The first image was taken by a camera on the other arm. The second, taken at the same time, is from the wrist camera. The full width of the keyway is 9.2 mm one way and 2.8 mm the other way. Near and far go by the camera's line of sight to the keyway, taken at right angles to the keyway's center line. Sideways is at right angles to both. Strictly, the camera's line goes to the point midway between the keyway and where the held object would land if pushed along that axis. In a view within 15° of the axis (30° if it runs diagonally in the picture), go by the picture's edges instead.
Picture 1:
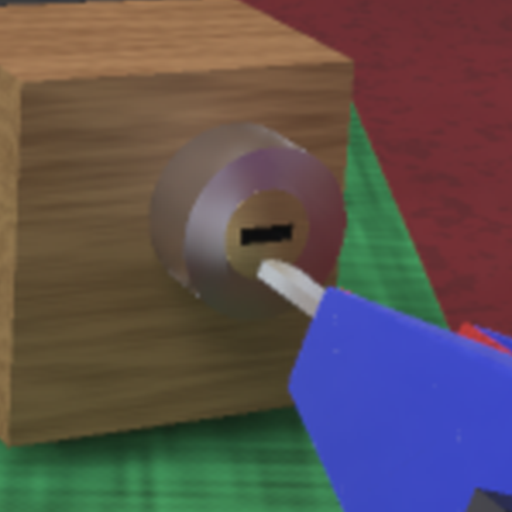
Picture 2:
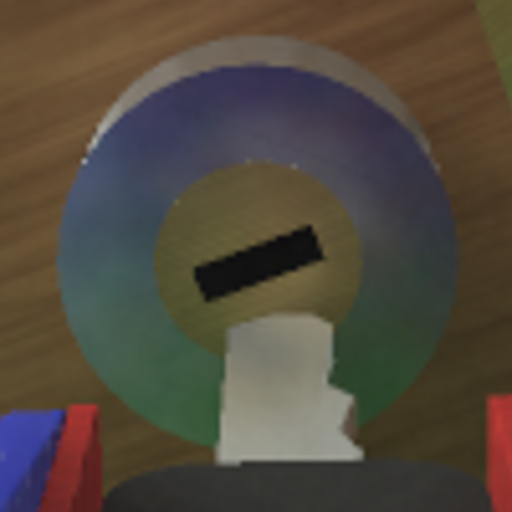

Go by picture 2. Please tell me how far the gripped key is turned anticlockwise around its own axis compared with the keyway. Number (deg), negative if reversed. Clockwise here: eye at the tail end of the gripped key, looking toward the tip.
-20

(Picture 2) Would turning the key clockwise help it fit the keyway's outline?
No.

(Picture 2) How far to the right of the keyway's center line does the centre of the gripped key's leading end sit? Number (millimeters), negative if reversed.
2.5

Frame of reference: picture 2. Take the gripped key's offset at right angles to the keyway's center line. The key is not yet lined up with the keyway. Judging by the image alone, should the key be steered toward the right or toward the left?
Toward the left

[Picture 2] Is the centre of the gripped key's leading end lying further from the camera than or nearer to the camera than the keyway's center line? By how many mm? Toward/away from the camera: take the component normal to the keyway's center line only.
Further, 4.4 mm

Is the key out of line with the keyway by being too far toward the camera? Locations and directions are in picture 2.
No

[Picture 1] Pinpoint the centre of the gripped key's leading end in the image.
[275, 268]

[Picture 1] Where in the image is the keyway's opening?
[266, 234]

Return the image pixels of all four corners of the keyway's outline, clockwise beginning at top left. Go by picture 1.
[241, 228], [293, 223], [292, 240], [240, 245]

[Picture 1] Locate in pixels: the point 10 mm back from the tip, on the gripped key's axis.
[304, 289]

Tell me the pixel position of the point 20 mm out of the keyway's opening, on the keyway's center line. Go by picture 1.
[326, 276]

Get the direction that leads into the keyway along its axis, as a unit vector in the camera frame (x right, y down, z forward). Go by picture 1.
[-0.48, -0.26, 0.84]

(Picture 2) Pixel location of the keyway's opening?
[258, 263]

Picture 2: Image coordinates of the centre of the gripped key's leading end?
[292, 331]

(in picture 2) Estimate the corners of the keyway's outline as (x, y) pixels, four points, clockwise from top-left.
[190, 268], [311, 223], [325, 259], [205, 303]

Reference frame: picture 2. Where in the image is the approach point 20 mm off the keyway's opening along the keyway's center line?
[254, 345]

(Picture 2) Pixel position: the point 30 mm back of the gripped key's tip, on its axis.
[296, 481]

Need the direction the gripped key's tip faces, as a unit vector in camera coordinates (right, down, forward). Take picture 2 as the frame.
[-0.01, -0.27, 0.96]

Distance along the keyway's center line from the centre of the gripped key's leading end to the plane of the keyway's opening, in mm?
2.2 mm

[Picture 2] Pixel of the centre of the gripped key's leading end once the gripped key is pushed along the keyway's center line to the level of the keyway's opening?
[292, 322]

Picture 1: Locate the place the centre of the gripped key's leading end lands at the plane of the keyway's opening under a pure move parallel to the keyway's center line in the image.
[269, 263]
